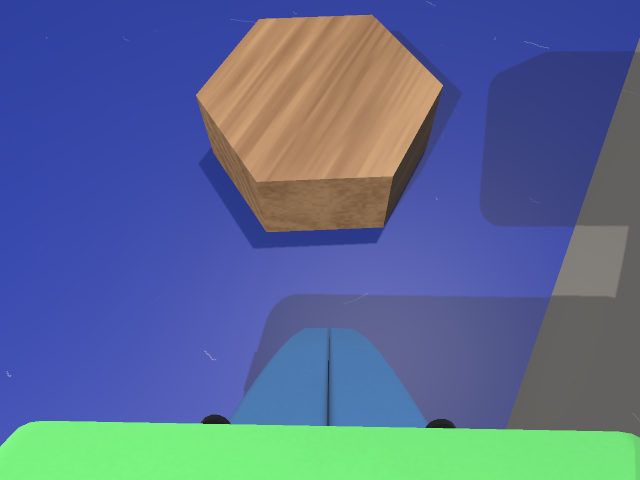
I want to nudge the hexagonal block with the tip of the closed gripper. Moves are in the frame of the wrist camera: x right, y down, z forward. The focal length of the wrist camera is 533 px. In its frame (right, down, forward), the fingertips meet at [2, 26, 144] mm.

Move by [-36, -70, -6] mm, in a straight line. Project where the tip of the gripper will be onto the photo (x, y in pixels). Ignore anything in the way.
[192, 73]

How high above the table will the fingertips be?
53 mm

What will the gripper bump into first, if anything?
Nothing

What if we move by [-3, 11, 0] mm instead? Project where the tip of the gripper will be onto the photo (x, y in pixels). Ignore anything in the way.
[318, 376]
